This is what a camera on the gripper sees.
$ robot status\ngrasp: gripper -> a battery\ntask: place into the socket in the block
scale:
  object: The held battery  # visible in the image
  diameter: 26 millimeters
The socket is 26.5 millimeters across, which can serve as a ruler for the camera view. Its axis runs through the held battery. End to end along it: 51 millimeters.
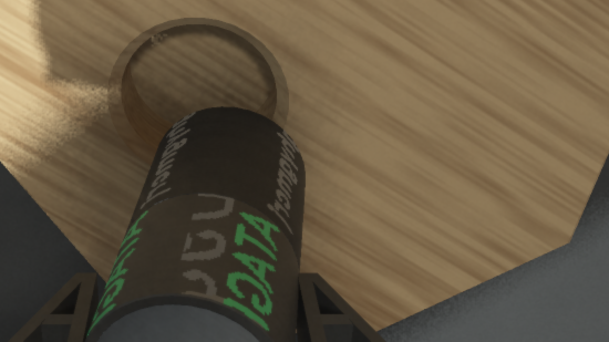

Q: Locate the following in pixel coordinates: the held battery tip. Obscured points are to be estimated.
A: (229, 174)

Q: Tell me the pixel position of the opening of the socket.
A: (197, 101)

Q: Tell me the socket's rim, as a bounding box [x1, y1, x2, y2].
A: [119, 29, 276, 168]

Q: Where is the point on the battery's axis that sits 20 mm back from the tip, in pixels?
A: (214, 241)

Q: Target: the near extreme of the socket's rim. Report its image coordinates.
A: (204, 29)

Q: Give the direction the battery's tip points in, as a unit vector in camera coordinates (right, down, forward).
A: [0.14, -0.38, 0.92]

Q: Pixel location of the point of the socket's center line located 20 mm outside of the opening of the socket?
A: (188, 164)

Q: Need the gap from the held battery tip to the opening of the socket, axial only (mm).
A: 3

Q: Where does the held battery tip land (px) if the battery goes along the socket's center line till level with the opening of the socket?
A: (229, 166)

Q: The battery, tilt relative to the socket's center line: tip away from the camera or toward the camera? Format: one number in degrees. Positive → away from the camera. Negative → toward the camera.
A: 1.7

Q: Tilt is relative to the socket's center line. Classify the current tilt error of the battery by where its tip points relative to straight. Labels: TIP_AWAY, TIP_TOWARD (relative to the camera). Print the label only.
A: TIP_AWAY

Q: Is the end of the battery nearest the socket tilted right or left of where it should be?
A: right

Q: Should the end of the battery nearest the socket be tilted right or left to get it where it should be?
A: left

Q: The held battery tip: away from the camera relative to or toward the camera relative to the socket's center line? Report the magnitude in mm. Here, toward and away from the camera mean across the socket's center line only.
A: 12 mm away

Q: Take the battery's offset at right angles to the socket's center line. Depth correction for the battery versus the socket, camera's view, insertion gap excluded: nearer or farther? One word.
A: nearer
